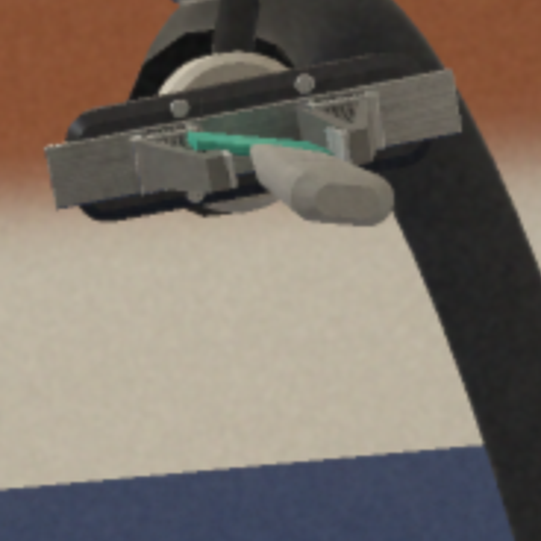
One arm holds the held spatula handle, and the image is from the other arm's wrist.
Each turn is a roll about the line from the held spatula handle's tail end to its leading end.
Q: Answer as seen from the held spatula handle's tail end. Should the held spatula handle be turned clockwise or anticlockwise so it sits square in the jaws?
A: Clockwise
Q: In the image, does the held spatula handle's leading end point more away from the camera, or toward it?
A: Toward
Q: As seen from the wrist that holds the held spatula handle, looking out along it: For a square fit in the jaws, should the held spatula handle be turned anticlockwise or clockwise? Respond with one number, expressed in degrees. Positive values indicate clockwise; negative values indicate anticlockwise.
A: 16
